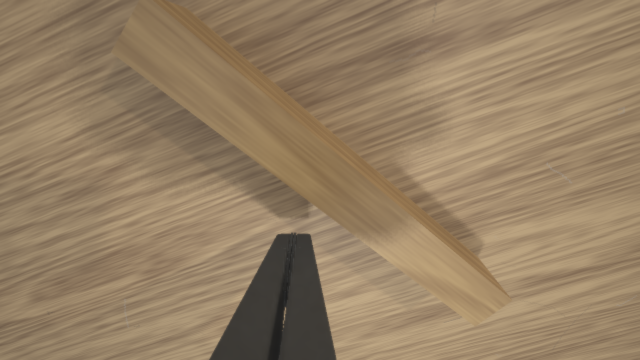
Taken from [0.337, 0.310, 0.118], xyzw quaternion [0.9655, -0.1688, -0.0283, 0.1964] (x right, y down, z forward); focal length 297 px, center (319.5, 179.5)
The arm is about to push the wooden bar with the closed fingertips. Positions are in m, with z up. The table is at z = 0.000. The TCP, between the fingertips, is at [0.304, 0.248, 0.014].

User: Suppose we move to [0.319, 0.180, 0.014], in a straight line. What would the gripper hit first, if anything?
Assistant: Nothing

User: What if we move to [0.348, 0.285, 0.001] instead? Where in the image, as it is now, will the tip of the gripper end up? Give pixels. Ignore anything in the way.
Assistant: [365, 111]
